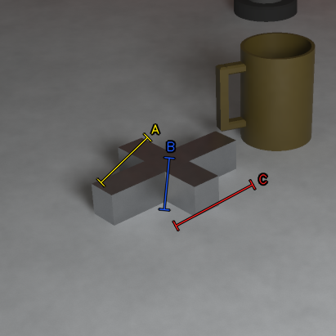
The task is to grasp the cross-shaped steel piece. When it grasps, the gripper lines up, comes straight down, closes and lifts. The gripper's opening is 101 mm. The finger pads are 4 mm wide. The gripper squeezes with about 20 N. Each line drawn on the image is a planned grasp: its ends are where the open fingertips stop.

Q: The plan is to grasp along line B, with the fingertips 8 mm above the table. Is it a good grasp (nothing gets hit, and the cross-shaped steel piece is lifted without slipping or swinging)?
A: Yes
